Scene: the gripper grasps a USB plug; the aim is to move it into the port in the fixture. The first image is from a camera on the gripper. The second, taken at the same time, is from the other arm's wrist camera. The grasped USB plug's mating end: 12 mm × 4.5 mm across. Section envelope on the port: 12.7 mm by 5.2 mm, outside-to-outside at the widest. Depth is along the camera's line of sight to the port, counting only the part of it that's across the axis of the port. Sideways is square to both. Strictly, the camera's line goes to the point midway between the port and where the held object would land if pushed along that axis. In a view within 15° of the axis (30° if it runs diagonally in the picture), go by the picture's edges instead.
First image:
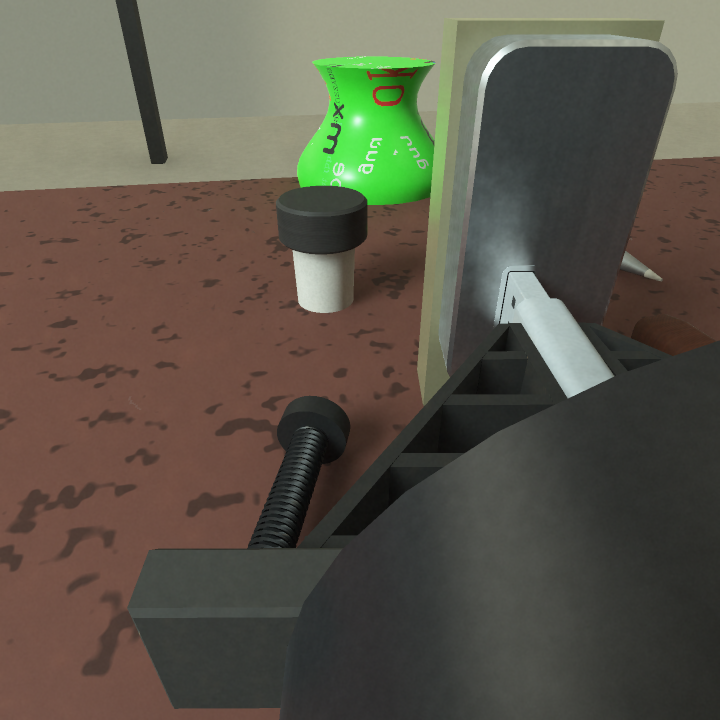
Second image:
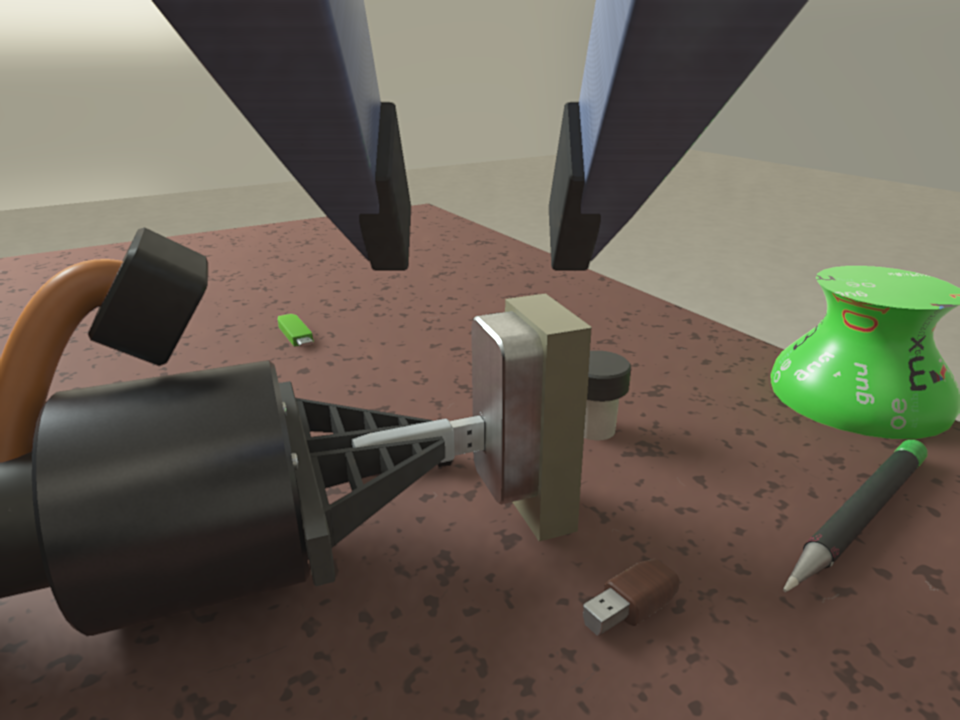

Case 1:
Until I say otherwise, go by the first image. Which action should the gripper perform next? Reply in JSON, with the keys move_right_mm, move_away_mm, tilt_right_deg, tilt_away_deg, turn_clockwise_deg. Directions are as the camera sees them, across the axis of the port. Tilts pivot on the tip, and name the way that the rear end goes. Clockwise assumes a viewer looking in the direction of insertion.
{"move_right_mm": 0.0, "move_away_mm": 0.3, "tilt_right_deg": 0, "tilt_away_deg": 0, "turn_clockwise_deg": 0}

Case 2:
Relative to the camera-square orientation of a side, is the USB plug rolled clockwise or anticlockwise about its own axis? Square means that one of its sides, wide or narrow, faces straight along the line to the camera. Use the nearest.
Clockwise

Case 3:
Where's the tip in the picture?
(515, 300)

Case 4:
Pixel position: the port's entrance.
(516, 301)

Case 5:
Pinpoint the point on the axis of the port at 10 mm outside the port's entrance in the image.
(530, 328)

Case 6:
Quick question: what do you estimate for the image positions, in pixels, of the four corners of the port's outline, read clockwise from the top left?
(508, 270), (536, 270), (523, 329), (497, 329)

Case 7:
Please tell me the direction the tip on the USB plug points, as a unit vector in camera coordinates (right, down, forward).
[-0.01, -0.57, 0.82]

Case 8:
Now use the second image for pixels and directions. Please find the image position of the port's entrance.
(483, 433)

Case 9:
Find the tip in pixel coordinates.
(482, 432)

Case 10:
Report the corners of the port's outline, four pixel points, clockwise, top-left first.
(480, 414), (485, 421), (485, 452), (480, 444)

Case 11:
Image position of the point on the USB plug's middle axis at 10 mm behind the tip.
(456, 438)

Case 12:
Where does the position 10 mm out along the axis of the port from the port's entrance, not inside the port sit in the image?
(456, 438)

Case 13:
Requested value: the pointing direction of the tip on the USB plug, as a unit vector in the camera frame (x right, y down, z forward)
[0.94, -0.16, 0.32]

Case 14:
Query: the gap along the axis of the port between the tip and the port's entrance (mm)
0

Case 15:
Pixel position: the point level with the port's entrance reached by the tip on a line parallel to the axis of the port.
(482, 432)

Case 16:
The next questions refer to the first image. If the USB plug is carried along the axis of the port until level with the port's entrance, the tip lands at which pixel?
(515, 299)

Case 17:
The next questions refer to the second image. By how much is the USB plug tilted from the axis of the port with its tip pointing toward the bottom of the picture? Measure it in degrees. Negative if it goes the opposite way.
0

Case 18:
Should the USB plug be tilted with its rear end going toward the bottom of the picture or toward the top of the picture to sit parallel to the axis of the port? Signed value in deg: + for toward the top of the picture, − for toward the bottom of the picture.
0

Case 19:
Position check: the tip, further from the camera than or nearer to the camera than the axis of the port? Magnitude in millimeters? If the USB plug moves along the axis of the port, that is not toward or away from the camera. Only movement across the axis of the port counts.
0 mm
